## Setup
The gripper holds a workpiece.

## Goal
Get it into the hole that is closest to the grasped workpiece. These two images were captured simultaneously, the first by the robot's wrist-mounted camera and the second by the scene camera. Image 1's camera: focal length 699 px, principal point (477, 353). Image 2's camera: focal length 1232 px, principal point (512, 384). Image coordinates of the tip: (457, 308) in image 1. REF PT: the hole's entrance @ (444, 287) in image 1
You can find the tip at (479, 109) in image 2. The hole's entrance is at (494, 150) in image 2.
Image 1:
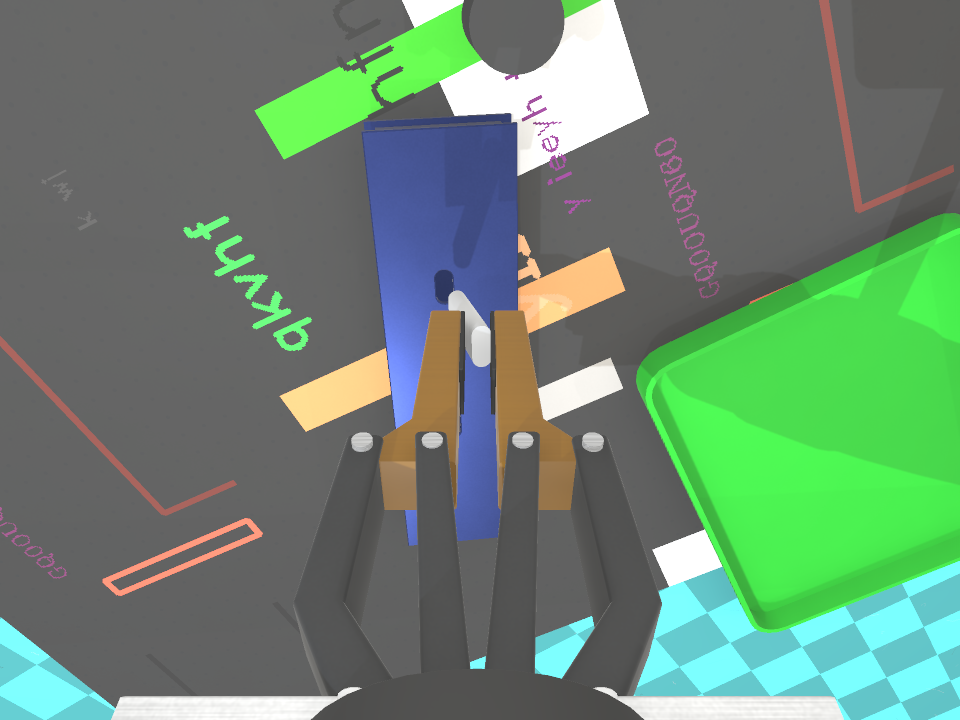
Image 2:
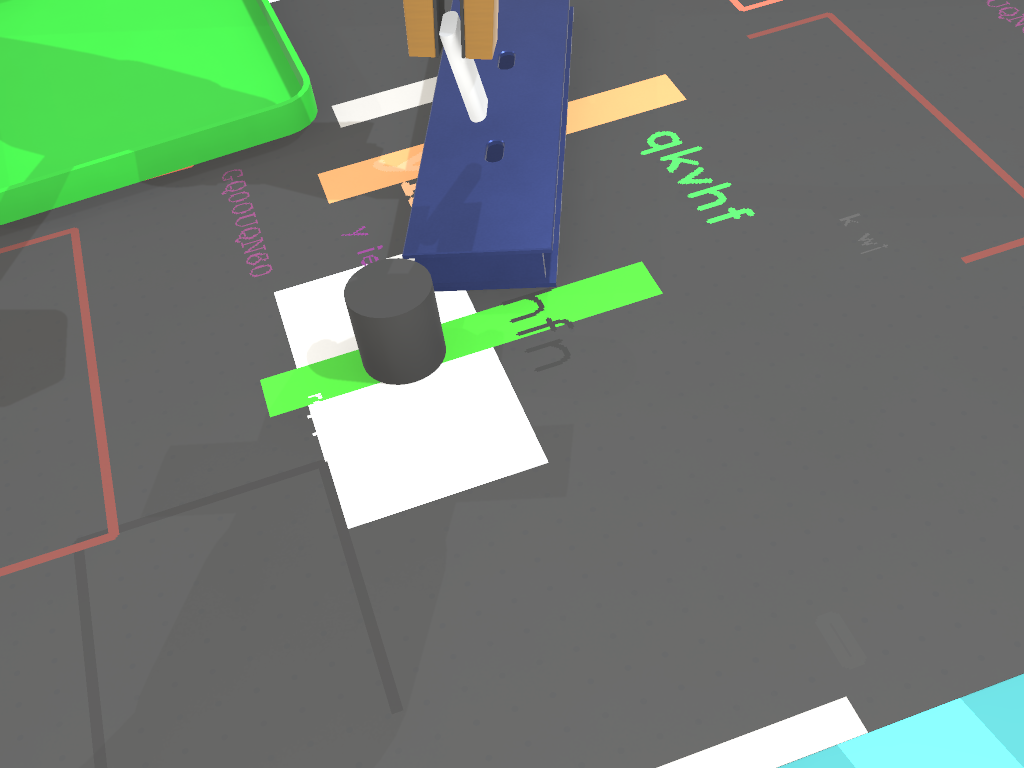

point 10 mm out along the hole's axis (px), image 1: (446, 299)
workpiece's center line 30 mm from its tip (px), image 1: (477, 339)
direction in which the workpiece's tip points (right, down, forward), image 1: [-0.21, -0.35, 0.91]
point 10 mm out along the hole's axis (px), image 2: (491, 126)
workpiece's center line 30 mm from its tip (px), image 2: (453, 38)
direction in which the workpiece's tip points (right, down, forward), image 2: [0.25, 0.57, 0.78]
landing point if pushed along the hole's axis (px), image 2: (485, 150)
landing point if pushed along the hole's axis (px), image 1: (453, 287)
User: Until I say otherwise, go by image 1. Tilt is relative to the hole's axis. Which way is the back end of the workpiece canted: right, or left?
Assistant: It's canted right.
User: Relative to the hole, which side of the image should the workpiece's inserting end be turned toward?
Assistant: Right
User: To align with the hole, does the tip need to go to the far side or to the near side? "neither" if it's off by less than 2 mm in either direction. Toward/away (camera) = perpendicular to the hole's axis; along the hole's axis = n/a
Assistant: neither
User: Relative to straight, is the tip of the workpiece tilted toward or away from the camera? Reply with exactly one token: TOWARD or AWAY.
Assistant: AWAY
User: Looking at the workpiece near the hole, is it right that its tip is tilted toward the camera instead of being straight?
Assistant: No
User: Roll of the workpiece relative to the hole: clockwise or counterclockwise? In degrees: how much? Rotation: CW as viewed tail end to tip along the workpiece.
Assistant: clockwise, 2°
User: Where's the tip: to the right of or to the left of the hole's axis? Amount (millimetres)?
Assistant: right, 3.2 mm
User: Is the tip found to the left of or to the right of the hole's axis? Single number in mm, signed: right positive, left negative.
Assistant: 3.2
